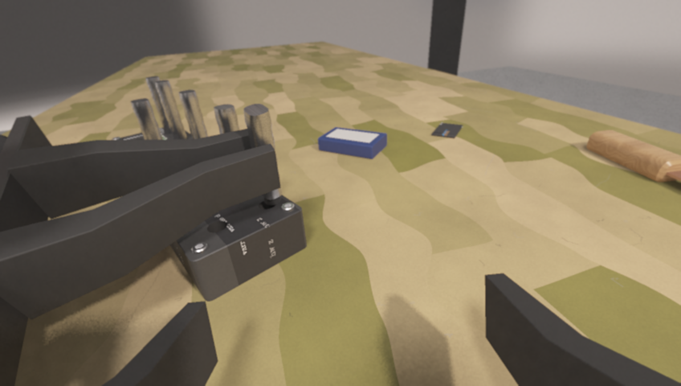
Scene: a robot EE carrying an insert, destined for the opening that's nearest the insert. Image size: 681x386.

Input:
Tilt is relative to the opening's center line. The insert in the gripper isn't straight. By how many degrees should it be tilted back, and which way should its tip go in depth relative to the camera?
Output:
12°, tip toward the camera
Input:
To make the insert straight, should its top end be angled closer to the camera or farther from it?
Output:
It should be angled farther from the camera.
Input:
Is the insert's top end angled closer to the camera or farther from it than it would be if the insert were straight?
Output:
It's angled closer to the camera.
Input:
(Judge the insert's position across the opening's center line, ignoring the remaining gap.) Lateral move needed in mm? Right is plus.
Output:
-3.0 mm
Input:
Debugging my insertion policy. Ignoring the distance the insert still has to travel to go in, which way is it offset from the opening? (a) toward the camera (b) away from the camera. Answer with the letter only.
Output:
b
